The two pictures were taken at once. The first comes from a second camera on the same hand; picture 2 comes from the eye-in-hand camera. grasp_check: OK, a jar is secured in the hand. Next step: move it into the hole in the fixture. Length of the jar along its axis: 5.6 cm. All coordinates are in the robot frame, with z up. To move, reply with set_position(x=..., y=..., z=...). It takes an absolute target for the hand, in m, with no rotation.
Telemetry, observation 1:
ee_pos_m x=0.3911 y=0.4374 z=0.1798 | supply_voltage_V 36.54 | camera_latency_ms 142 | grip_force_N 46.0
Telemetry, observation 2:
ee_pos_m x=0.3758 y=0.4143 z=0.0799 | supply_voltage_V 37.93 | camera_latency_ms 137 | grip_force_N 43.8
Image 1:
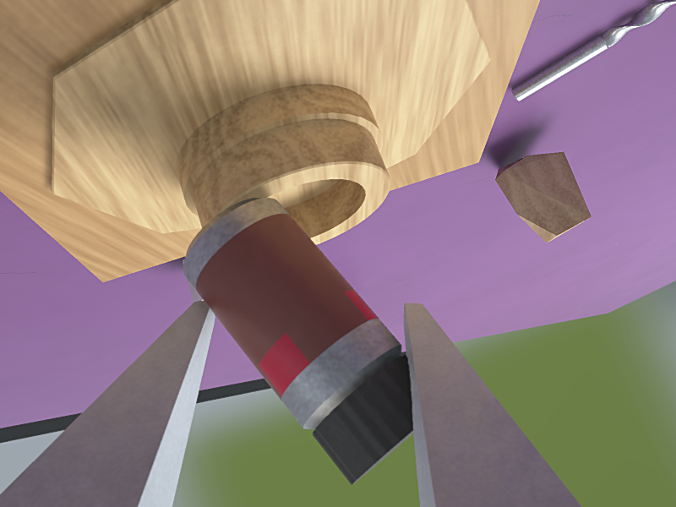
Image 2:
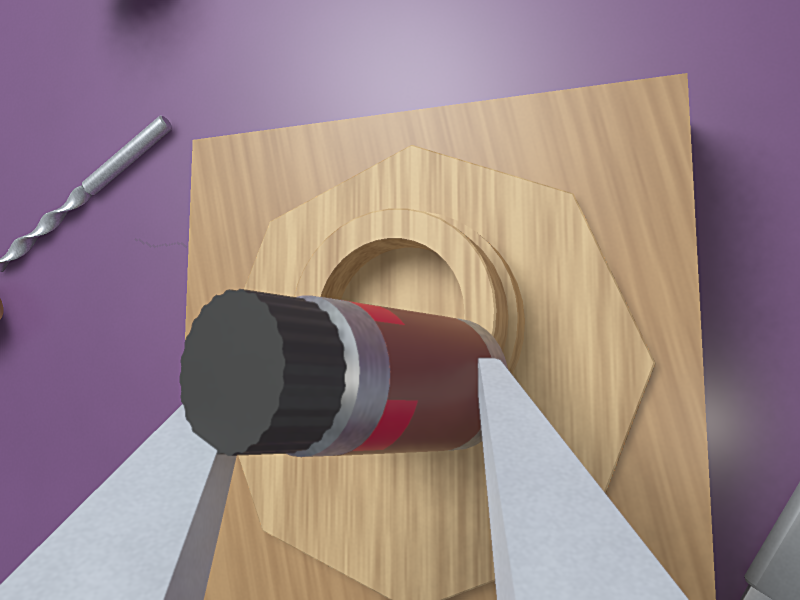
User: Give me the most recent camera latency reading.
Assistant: 137 ms
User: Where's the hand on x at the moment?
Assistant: 0.3758 m
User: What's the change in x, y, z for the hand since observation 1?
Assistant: x=-0.0153 y=-0.0231 z=-0.0999
